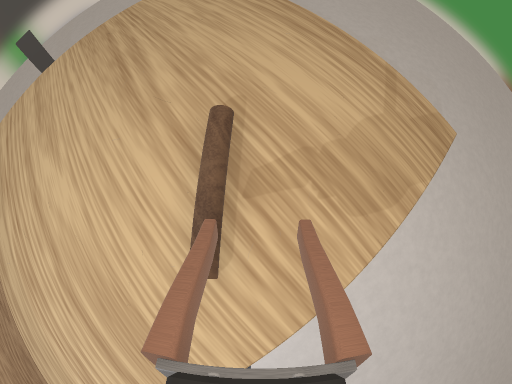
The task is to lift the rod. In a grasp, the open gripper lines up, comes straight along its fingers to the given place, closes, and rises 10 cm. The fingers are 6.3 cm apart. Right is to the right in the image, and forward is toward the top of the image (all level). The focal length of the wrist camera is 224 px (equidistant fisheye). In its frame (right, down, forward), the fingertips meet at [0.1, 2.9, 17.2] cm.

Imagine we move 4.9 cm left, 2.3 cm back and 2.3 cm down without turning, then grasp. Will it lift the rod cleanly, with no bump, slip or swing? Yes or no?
Yes

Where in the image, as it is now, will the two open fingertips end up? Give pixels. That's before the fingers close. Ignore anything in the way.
[169, 254] and [237, 258]

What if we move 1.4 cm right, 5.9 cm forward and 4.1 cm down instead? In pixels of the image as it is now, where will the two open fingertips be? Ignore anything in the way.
[239, 175] and [301, 176]
